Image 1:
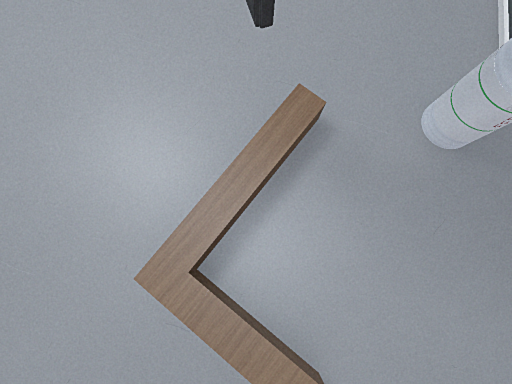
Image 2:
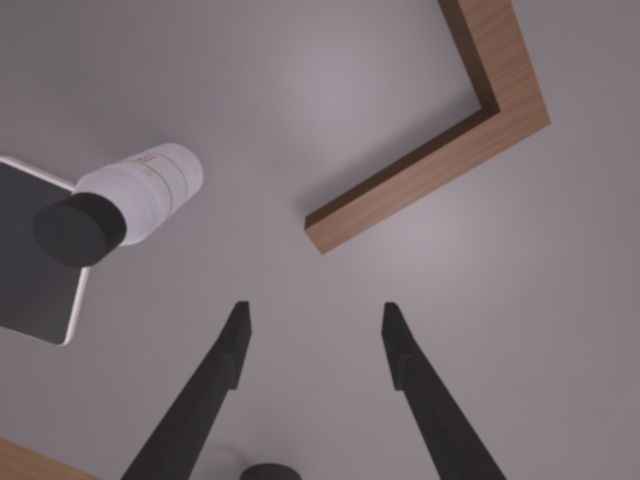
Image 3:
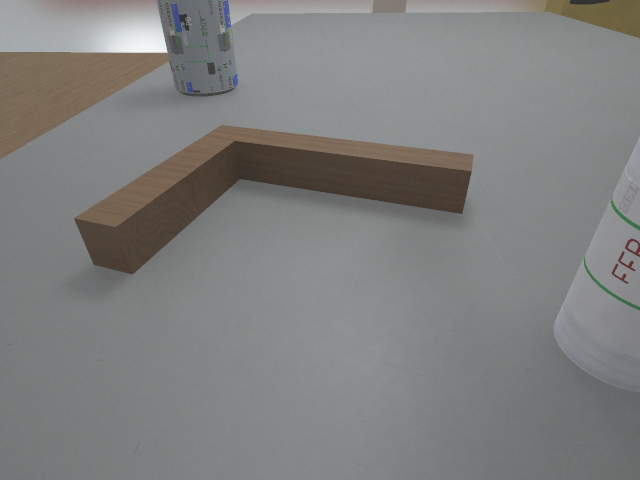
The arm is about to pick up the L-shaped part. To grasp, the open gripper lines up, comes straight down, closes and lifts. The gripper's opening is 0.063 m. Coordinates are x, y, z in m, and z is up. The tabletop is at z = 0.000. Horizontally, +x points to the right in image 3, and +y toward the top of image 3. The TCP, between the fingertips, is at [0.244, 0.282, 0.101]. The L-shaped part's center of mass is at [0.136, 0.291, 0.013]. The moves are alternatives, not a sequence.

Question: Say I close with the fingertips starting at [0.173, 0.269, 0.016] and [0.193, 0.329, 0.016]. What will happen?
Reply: It's held firmly, and lifts cleanly.

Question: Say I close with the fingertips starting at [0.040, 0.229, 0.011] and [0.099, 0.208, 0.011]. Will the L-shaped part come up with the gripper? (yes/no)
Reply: yes

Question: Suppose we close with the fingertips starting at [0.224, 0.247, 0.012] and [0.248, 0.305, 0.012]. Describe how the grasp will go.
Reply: It's held firmly, and lifts cleanly.

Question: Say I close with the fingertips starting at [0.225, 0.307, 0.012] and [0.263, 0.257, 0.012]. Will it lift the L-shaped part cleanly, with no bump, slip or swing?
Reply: No.

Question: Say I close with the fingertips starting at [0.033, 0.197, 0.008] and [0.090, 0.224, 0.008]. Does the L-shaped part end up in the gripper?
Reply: No.

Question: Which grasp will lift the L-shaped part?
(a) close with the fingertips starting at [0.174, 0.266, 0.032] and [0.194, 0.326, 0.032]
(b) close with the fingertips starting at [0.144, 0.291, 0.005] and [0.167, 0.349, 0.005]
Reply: (b)

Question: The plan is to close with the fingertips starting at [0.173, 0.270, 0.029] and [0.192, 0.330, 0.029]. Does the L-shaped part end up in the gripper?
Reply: No

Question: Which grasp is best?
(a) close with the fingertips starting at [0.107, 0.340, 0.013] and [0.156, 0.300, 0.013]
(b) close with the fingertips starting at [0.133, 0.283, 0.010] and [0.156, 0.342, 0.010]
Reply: (b)

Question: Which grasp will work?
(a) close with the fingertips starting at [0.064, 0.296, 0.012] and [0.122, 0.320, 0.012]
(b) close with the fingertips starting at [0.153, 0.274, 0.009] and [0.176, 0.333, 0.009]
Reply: (b)
